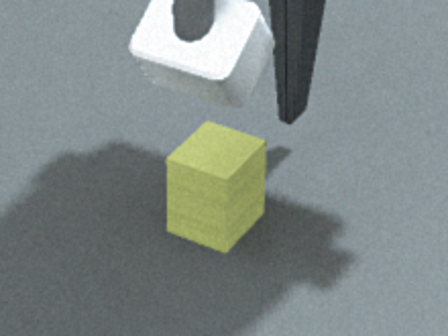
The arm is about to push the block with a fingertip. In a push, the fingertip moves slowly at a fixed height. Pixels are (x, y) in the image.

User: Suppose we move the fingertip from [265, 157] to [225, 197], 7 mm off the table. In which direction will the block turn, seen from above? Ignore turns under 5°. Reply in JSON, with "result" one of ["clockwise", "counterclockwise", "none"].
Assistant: {"result": "none"}
